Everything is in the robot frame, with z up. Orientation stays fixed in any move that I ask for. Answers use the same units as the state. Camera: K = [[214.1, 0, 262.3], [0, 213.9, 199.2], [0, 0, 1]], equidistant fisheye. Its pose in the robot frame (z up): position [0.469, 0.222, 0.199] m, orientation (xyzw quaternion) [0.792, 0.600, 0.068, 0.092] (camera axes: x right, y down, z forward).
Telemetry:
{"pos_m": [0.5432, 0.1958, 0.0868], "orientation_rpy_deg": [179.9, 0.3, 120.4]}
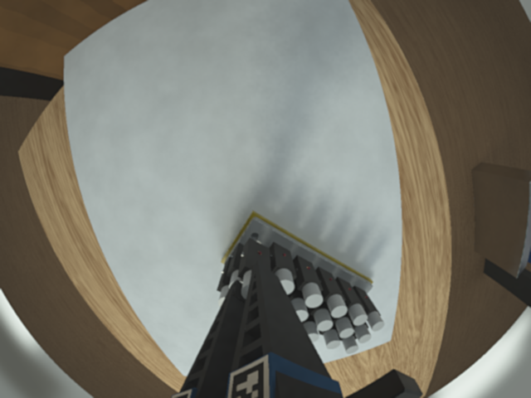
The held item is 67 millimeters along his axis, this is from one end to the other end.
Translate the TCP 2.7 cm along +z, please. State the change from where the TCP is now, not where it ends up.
[0.0000, 0.0000, 0.0270]
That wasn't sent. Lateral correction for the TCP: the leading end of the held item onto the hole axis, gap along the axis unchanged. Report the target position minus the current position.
[0.0000, -0.0025, 0.0000]
